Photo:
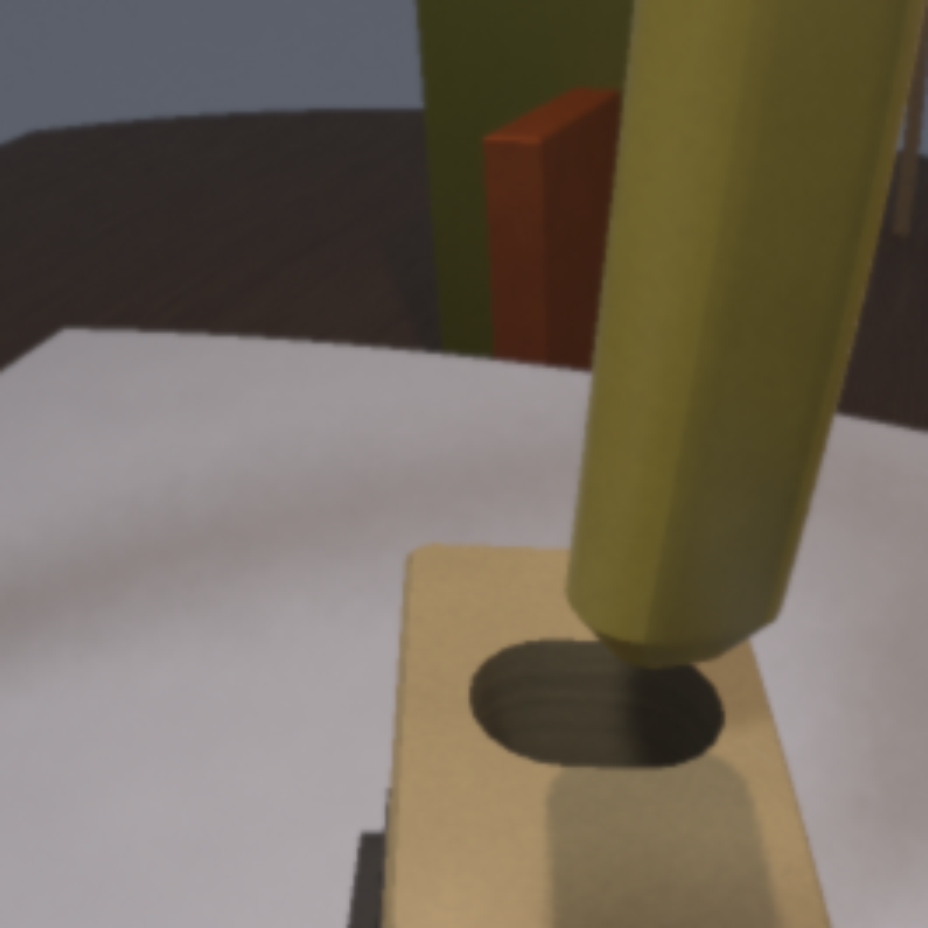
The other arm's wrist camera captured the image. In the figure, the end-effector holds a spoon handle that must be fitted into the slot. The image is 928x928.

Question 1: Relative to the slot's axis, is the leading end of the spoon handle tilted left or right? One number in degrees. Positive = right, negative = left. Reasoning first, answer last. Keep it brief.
Leading end at (666, 637)
30 mm back along its center line: (745, 232)
If it were straight, that would be at (745, 232)
The difference has a component of 0.0 px left
At about 17.61 px/mm, that's 0.0 / 17.61 = 0.0 mm
Its tail end leans asin(0.0 / 30) = 0° that way
So: 0
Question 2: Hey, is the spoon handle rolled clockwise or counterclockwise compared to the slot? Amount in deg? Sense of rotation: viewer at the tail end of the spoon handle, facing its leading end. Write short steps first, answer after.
Across its leading end, its midline runs from (605, 645) to (725, 630)
Matched to the slot, that would run from (601, 634) to (730, 641)
So it's rolled about 15° counterclockwise
So: 15° counterclockwise
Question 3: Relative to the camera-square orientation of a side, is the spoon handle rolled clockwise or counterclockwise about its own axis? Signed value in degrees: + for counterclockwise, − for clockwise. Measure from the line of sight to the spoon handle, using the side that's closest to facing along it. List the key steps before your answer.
Across its leading end, its midline runs from (605, 645) to (725, 630)
Square to the camera, that would run from (602, 623) to (731, 652)
So it's rolled about 30° counterclockwise
So: +30
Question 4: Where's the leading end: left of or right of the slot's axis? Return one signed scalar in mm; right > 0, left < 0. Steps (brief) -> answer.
Leading end at (666, 637), slot at (598, 700)
Gap along the axis ≈ 10.6 mm
Pushed straight in, it lands at (643, 743)
Its miss has a component of 53.2 px right
Scale that way ≈ 12.61 px/mm
Offset = 53.2 / 12.61 = 4.2 mm
So: +4.2
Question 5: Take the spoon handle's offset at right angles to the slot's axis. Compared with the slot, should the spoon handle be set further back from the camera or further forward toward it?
Further back
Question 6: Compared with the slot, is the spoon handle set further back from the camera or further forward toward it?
Further forward
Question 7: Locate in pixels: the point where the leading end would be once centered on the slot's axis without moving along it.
(616, 594)
